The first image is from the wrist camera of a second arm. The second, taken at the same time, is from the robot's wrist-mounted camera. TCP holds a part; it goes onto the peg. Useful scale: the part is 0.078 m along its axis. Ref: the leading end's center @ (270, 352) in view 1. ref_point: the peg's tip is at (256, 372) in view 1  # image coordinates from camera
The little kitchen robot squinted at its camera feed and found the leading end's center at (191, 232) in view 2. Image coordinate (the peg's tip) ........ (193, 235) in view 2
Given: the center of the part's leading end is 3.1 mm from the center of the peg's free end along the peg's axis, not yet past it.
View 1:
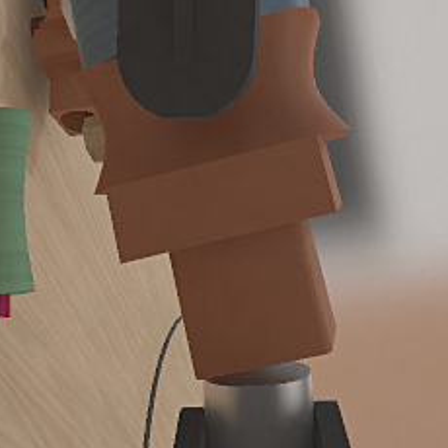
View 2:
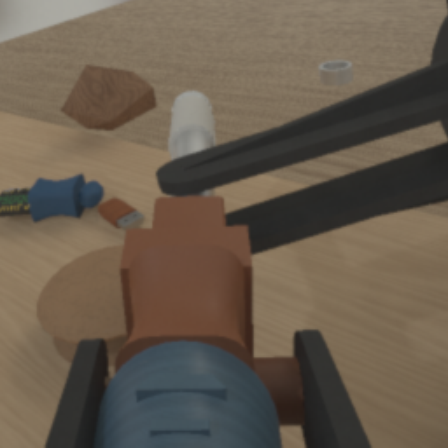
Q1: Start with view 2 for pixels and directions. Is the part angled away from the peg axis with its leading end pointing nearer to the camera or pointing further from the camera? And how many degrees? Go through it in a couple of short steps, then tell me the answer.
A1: If it were straight, the part would be seen about 28° from end-on
It's seen about 39° from end-on
Its rear end leans 39 - 28 = 11° further from the camera, so its leading end points nearer to the camera
Final answer: nearer, 11°
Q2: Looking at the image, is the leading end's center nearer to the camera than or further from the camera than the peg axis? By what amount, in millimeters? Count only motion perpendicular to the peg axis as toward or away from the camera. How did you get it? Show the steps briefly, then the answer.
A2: View 2: leading end at (191, 232), peg at (193, 235)
View 1: leading end at (270, 352), peg at (256, 372)
Let g be the gap along the axis, d the offset away from view 2's camera, and s the offset to the right in view 2
s ≈ -0.7 mm
In view 2 it looks -0.7 mm out along the axis: 0.47 g + 0.88 d = -0.7
In view 1 it looks 3.0 mm out along the axis: 0.96 g + 0.06 d - 0.27 s = 3.0
Solving: g = 3.1 mm, d = -2.4 mm
Final answer: nearer, 2.4 mm
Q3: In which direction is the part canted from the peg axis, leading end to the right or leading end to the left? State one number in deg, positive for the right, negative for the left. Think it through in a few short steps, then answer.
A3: Leading end at (191, 232)
50 mm back along its center line: (189, 405)
If it were straight, that would be at (190, 363)
The difference has a component of 0.8 px to the left
At about 5.31 px/mm, that's 0.8 / 5.31 = 0.2 mm
Its rear end leans asin(0.2 / 50) = 0° that way
Final answer: 0
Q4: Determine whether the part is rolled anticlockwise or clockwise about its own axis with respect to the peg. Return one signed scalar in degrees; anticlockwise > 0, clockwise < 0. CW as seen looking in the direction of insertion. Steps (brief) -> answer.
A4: Across its leading end, its midline runs from (157, 233) to (224, 231)
Matched to the peg, that would run from (158, 238) to (224, 226)
So it's rolled about 10° clockwise
Final answer: -10
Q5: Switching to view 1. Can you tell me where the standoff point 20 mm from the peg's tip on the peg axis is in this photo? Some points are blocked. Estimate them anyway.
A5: (250, 255)
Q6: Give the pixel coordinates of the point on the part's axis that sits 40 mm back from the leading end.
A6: (217, 133)
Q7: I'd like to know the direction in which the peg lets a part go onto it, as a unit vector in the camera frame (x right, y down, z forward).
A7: [0.05, 0.99, -0.15]
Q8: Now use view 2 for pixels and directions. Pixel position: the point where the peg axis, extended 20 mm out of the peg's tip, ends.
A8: (193, 275)
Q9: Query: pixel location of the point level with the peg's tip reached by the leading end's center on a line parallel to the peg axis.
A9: (191, 226)
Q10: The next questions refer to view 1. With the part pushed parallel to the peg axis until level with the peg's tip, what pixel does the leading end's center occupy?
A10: (271, 371)
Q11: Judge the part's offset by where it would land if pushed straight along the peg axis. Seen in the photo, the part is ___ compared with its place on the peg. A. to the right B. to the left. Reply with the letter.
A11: A
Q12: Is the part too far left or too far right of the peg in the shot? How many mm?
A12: Right, 2.6 mm
